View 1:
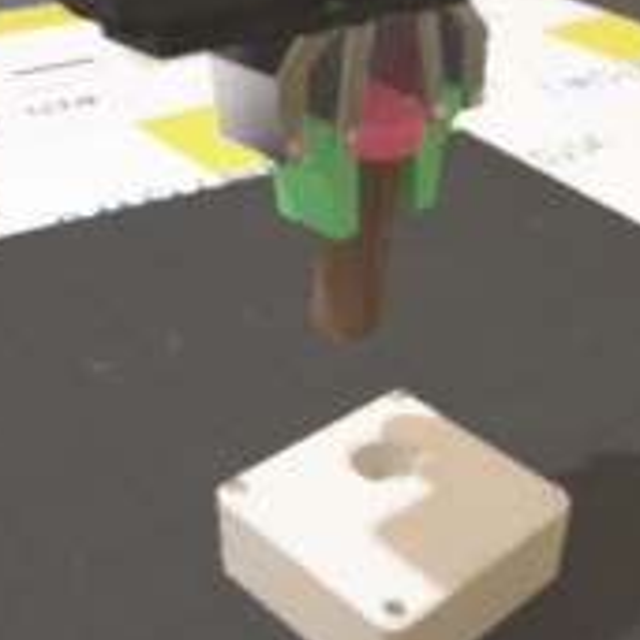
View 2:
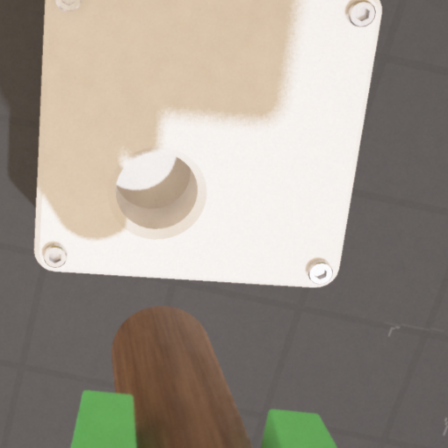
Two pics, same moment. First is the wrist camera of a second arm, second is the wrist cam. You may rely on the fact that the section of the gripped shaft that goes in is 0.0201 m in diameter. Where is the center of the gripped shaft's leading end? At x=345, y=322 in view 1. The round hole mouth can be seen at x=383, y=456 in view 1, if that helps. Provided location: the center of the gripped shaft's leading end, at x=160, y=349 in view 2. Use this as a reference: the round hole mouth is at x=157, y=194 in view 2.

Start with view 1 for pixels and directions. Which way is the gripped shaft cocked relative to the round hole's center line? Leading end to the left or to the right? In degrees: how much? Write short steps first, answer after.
Leading end at x=345, y=322
50 mm back along its center line: x=362, y=172
If it were straight, that would be at x=348, y=163
The difference has a component of 14.0 px to the right
At about 3.78 px/mm, that's 14.0 / 3.78 = 3.7 mm
Its back end leans asin(3.7 / 50) = 4° that way, so its leading end points to the left
Answer: 4° left
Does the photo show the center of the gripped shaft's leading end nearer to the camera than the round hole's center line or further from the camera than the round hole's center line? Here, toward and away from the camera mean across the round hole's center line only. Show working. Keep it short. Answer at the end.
View 1: leading end at x=345, y=322, round hole at x=383, y=456
View 2: leading end at x=160, y=349, round hole at x=157, y=194
Let g be the gap along the axis, d the offset away from view 1's camera, and s the offset to the right in view 1
s ≈ -12.7 mm
In view 1 it looks 39.3 mm out along the axis: 0.77 g + 0.63 d + 0.02 s = 39.3
In view 2 it looks -6.9 mm across the axis (right is positive): -0.89 d - 0.46 s = -6.9
Solving: g = 39.7 mm, d = 14.3 mm
Answer: further
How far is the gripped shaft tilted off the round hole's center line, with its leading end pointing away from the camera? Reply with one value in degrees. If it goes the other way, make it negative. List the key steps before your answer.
If it were straight, the gripped shaft would be seen about 58° from end-on
It's seen about 53° from end-on
Its back end leans 58 - 53 = 5° nearer to the camera, so its leading end points further from the camera
Answer: 5
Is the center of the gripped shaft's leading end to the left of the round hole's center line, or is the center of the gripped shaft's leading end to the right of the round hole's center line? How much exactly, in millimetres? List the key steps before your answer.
Leading end at x=345, y=322, round hole at x=383, y=456
Gap along the axis ≈ 39.3 mm
Pushed straight in, it lands at x=344, y=427
Its miss has a component of 40.5 px to the left
Scale that way ≈ 3.2 px/mm
Offset = 40.5 / 3.2 = 12.7 mm
Answer: 12.7 mm left
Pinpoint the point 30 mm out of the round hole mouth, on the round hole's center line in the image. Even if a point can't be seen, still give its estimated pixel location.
x=387, y=377
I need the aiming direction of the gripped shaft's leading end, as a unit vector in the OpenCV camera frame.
[-0.14, 0.73, 0.67]
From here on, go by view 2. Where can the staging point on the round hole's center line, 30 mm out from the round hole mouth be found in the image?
x=169, y=245
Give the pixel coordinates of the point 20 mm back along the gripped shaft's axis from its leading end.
x=172, y=400
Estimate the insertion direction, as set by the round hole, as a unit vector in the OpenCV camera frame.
[0.04, -0.27, 0.96]
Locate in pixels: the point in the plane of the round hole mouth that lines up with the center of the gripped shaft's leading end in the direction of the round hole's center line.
x=146, y=264
